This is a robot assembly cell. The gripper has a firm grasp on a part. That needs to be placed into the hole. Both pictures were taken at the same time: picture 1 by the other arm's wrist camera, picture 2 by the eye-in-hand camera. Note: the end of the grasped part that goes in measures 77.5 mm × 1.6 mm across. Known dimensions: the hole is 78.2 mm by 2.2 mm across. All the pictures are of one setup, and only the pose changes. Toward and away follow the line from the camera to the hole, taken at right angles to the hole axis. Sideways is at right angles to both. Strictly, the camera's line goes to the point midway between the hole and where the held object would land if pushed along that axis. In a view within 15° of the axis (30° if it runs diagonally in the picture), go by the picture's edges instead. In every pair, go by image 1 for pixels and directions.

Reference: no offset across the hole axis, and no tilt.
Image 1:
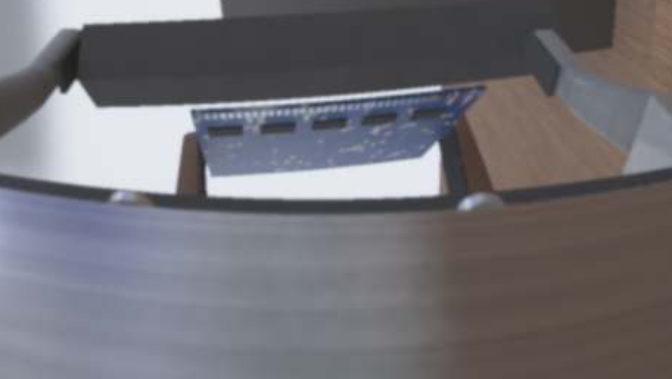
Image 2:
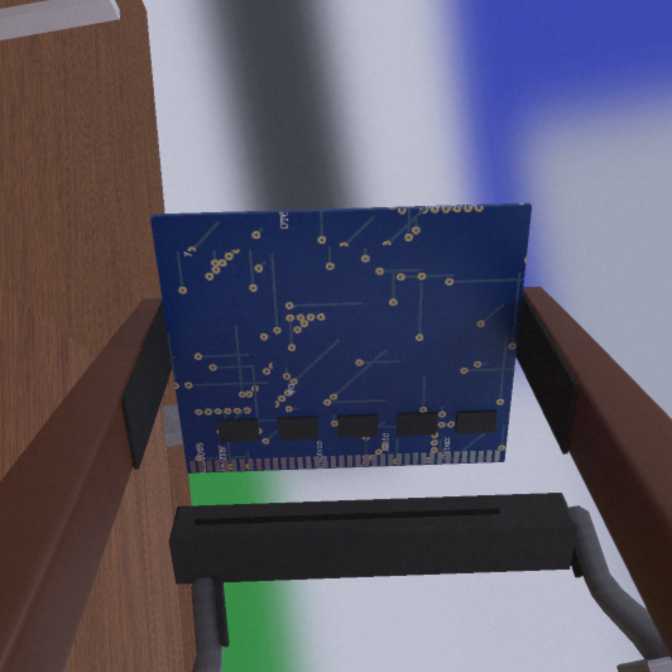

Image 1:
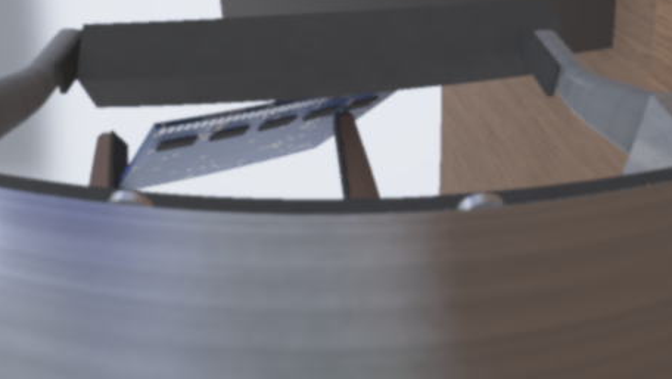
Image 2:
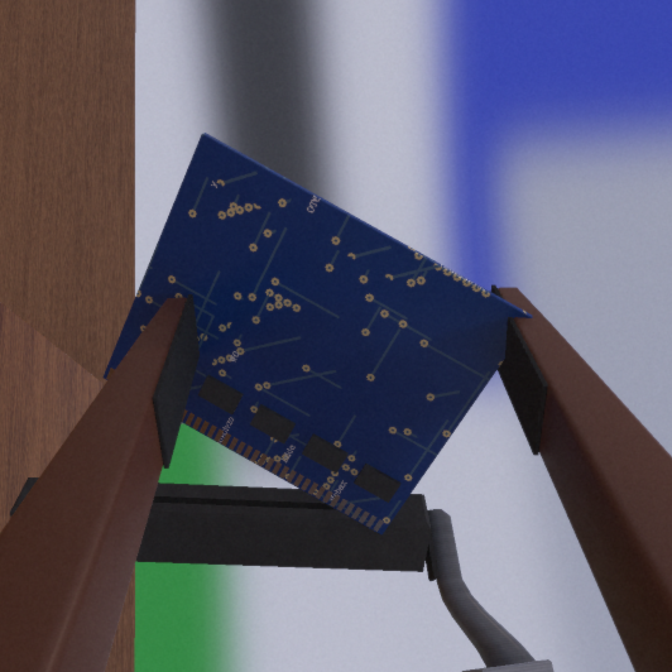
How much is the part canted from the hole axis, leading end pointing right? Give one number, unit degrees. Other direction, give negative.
19

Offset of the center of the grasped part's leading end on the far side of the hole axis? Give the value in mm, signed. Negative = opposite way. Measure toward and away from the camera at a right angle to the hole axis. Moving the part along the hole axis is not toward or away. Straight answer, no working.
-3.0

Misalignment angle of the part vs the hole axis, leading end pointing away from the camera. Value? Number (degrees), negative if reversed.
10

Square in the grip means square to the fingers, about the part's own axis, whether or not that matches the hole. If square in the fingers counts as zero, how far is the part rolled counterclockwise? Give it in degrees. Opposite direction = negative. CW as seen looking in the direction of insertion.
-15

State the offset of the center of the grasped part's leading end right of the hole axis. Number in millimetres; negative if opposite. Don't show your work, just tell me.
-9.6
